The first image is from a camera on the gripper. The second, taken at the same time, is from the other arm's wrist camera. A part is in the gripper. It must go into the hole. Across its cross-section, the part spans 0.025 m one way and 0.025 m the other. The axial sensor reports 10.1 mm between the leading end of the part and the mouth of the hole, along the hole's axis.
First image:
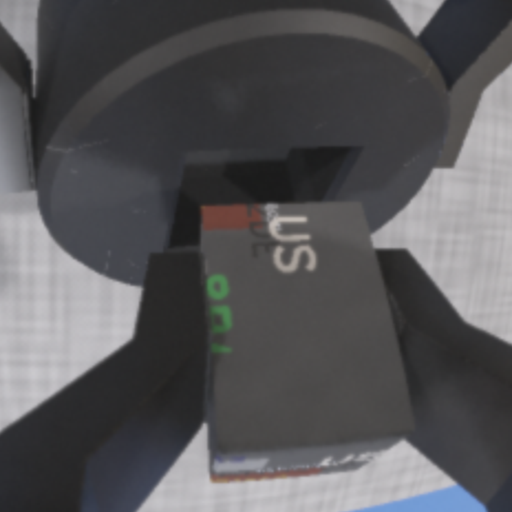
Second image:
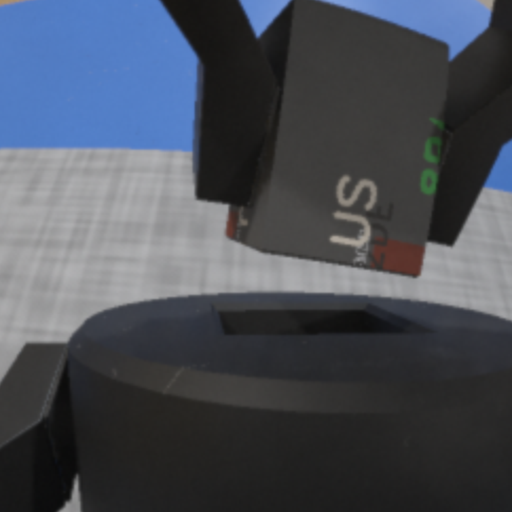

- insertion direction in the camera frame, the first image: [-0.16, -0.85, 0.51]
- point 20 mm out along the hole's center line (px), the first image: (285, 304)
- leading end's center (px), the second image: (314, 255)
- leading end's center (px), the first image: (273, 247)
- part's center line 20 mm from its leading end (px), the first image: (288, 356)
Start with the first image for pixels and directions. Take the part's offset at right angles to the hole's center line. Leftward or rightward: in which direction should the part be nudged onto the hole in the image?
Leftward
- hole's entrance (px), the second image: (309, 315)
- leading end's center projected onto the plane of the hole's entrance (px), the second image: (312, 317)
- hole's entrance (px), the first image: (256, 206)
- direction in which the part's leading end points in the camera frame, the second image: [-0.14, 0.96, 0.23]
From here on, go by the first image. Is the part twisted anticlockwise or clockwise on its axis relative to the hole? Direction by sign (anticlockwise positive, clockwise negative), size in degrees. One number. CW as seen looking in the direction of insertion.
7.6
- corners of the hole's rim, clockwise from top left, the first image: (189, 157), (355, 151), (303, 241), (168, 253)
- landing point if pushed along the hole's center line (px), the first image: (258, 199)
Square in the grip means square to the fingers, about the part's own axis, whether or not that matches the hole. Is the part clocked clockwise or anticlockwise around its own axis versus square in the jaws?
anticlockwise
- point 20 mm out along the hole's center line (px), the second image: (311, 195)
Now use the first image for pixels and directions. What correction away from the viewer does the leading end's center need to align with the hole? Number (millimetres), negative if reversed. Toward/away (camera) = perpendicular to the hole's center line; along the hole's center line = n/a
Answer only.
1.9
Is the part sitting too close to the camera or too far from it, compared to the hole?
Too close
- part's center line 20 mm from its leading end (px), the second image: (332, 133)
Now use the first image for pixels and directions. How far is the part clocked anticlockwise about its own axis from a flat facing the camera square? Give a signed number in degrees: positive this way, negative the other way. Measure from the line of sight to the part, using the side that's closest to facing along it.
-12.5
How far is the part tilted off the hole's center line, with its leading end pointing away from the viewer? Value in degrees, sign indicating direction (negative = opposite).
6.3
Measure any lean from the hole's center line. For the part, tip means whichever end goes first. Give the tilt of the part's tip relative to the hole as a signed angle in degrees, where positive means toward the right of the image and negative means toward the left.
+6.4°
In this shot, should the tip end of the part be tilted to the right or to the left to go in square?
It should be tilted to the left.
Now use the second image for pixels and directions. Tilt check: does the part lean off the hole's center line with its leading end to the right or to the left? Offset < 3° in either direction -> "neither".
left
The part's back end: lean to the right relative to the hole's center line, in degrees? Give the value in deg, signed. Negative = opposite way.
8.9
